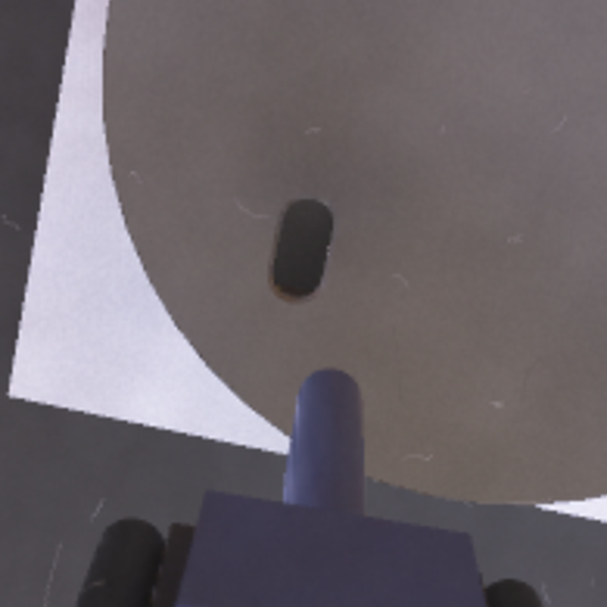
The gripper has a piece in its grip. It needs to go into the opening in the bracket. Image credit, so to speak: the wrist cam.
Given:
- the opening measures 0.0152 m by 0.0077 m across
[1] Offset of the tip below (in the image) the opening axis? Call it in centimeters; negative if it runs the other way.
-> +0.9

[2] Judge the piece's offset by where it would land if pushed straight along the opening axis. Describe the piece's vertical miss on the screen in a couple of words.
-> Too far down

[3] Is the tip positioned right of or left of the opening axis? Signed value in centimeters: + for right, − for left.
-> +0.3
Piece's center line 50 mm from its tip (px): [317, 598]
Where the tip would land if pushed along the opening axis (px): [325, 307]

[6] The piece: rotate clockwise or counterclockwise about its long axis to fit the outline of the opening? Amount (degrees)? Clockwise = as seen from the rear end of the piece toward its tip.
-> Clockwise, 3°

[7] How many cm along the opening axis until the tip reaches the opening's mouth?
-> Unclear from nearly end-on: probably 5.6 to 8.2 cm. A look from the side would settle it.
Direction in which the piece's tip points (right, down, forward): [0.03, -0.27, 0.96]
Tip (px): [324, 431]

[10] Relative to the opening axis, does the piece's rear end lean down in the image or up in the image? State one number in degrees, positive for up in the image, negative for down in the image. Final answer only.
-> 0

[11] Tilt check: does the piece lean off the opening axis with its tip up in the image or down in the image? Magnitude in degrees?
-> 0°
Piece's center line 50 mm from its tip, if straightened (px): [322, 599]
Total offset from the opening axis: 0.9 cm
